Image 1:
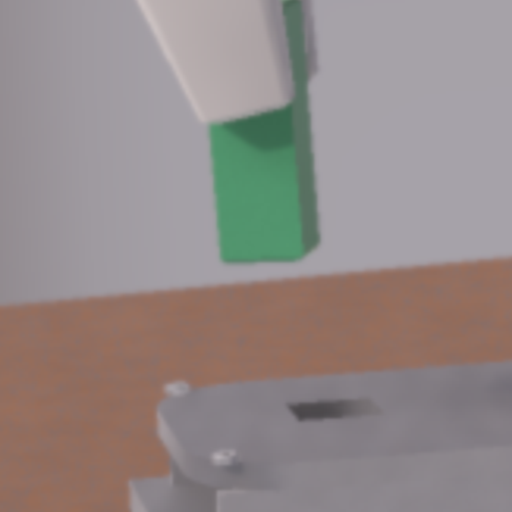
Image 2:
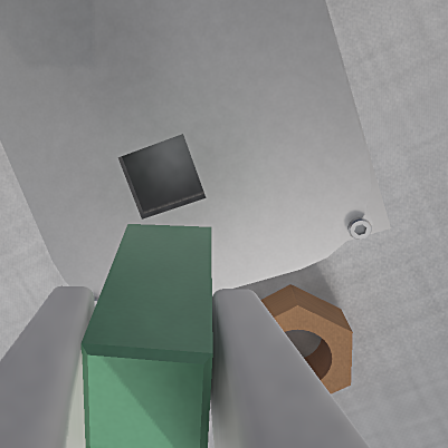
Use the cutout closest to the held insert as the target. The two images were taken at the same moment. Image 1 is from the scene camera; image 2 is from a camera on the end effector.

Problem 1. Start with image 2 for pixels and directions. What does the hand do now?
Turn the held insert 21° counterclockwise, as seen from its rear end. Shift the held insert 5 mm left and 8 mm towards the camera. Then slide it straight in.
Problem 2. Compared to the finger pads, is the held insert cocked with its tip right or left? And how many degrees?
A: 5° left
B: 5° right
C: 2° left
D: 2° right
B
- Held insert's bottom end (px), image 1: [271, 256]
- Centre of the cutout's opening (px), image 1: [334, 409]
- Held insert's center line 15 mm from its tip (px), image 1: [264, 170]
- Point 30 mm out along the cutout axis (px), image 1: [326, 240]
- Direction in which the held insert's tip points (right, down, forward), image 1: [0.06, 0.96, 0.27]
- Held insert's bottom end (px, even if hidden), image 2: [168, 261]
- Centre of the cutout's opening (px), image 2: [161, 177]
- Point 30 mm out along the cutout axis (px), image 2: [149, 216]
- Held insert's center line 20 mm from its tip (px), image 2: [160, 312]
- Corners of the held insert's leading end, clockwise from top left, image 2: [133, 227], [205, 229], [202, 295], [133, 291]
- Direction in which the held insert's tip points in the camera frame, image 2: [0.19, -0.33, 0.92]
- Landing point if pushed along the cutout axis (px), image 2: [175, 217]
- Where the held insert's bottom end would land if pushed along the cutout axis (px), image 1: [279, 413]
